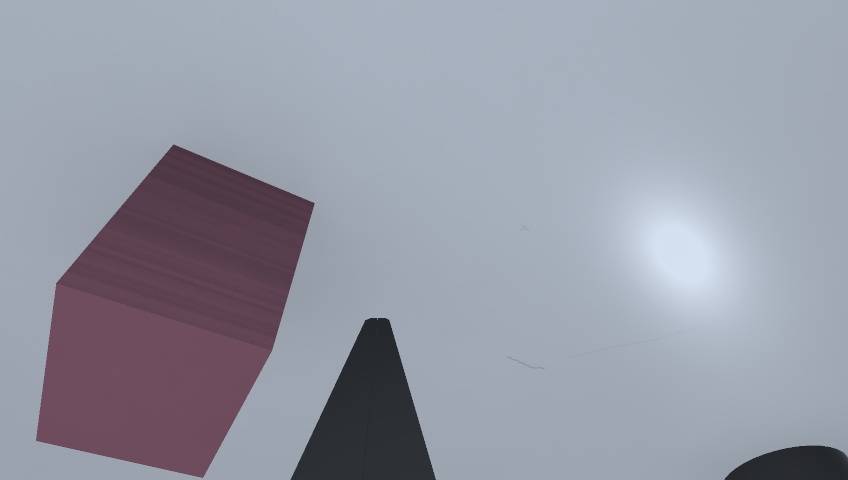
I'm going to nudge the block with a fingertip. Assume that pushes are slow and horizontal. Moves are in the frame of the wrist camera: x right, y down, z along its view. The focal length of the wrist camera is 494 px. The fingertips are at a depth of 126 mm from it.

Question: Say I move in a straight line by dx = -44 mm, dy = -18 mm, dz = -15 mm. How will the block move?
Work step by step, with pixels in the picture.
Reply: The push goes from (378, 329) to (175, 261).
In the picture, it goes mostly left.
The center of mass is at (188, 310). Projected to the push's height, it's at (200, 285).
The push's line passes above the center of mass.
Pushing left, above the center of mass, turns it counterclockwise.
Answer: It slides, and turns counterclockwise by about 30° (seen from above).

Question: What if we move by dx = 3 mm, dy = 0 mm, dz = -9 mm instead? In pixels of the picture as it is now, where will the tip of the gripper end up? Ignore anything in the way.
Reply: (386, 336)

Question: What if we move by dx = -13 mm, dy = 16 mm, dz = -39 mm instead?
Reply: (284, 460)
